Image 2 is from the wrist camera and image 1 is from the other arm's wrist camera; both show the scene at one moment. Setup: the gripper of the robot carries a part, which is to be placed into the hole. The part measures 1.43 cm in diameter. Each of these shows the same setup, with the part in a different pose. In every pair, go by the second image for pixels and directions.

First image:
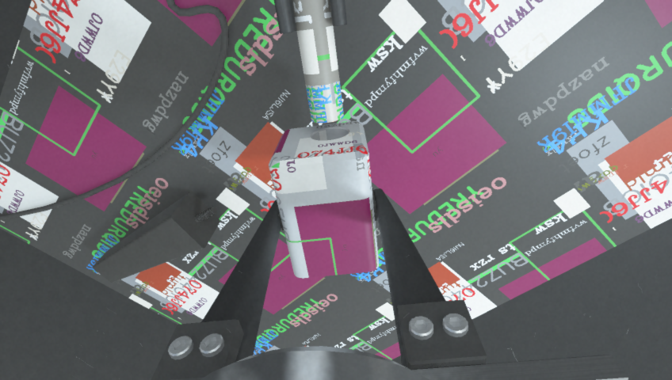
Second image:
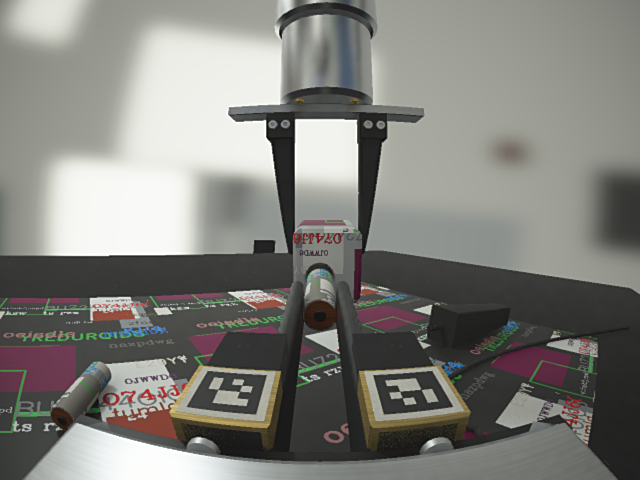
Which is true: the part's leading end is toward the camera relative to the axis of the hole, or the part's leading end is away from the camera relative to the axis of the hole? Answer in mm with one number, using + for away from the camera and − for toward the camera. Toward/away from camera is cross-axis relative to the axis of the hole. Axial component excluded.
0.0
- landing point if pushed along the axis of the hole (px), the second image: (320, 277)

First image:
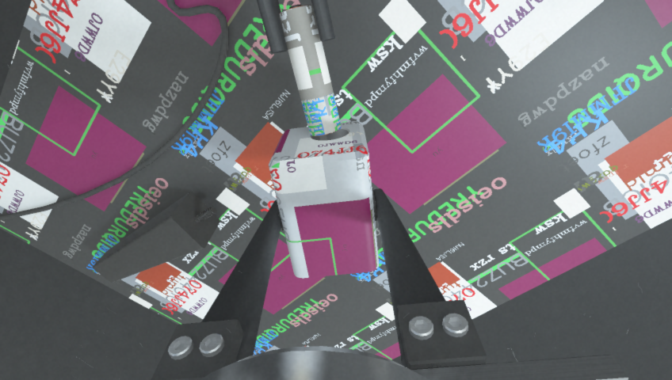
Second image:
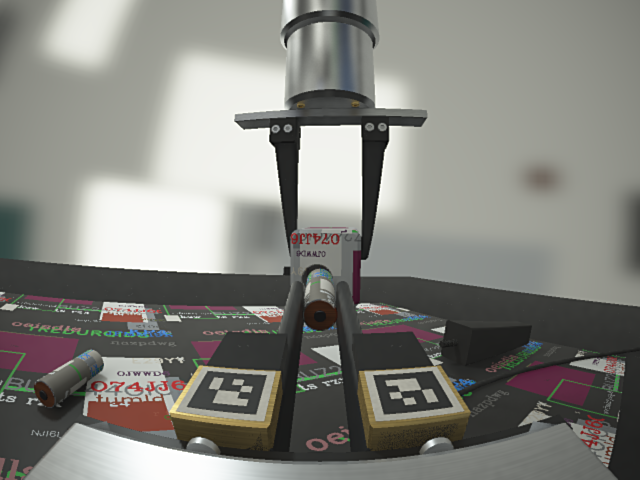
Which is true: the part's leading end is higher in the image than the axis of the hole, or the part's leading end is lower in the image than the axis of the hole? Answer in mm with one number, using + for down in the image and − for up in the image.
0.5
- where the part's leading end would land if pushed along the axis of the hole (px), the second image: (320, 280)
